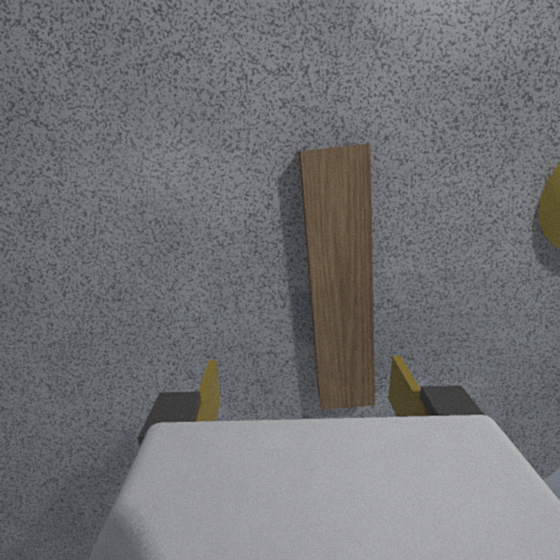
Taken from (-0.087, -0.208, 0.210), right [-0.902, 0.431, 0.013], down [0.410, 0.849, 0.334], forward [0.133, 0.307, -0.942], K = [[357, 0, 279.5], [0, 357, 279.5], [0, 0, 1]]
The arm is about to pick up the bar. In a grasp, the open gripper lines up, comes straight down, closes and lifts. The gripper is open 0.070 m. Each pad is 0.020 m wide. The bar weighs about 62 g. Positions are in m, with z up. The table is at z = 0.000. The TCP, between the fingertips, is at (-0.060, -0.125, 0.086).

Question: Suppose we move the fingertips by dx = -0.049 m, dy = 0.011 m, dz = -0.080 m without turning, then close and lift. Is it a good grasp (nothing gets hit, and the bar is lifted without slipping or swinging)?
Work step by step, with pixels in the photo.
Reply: Open fingertips: (317, 286) and (431, 283)
Their height above the table: 0.006 m
Way in: a finger hits the bar at (315, 277).
Answer: No

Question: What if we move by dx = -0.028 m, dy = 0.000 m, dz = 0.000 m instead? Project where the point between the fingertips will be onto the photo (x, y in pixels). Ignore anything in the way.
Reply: (368, 351)

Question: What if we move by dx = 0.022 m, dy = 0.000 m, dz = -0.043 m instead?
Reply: (261, 345)
